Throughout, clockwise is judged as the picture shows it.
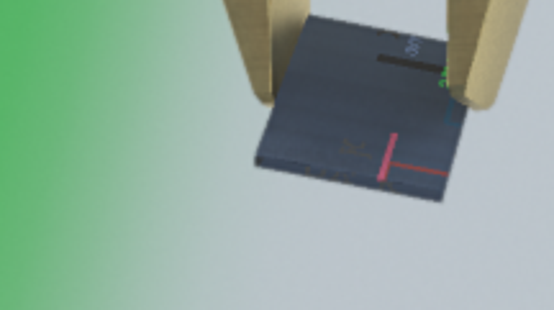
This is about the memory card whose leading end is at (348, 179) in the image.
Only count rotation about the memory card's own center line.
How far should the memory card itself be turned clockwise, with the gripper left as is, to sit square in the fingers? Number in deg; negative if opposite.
-17
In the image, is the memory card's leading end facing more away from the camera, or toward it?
toward
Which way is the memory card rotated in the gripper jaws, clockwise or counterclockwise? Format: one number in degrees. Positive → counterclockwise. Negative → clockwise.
-17
